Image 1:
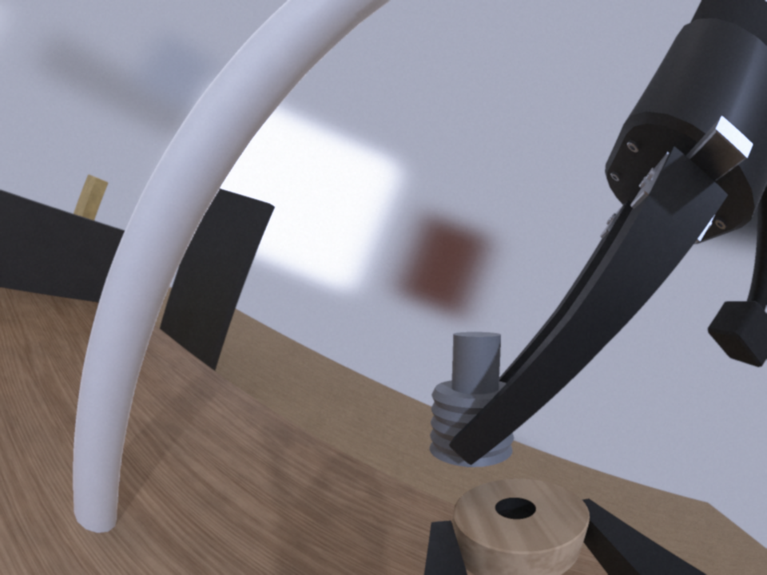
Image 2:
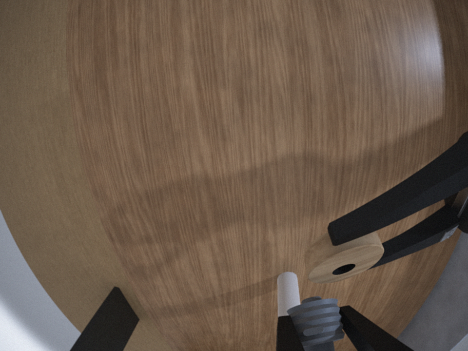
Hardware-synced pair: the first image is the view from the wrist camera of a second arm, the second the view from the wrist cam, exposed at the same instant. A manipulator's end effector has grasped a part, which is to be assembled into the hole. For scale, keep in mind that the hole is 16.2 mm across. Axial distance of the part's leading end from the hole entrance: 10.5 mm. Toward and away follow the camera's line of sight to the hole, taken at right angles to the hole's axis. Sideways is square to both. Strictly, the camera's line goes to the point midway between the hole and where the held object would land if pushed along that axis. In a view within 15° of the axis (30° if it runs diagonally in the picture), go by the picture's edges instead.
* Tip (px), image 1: x=470, y=460
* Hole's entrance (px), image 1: x=515, y=507
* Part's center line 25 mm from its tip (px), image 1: x=474, y=406
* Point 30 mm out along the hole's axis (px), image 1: x=525, y=438
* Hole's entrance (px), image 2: x=343, y=269
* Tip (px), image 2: x=311, y=299
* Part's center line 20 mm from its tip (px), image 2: x=315, y=326
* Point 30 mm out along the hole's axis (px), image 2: x=355, y=312
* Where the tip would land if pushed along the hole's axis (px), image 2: x=308, y=285
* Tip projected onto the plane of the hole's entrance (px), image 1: x=468, y=480
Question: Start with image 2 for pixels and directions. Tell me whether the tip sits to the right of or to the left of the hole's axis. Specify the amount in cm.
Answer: 2.6 cm left
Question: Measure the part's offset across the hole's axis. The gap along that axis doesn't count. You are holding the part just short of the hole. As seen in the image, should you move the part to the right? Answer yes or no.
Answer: Yes
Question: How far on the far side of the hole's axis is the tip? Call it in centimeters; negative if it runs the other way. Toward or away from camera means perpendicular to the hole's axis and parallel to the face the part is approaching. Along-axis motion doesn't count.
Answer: 1.3
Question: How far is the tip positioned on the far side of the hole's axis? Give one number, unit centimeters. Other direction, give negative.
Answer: 1.3
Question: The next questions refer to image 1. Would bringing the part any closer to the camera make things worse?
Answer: No
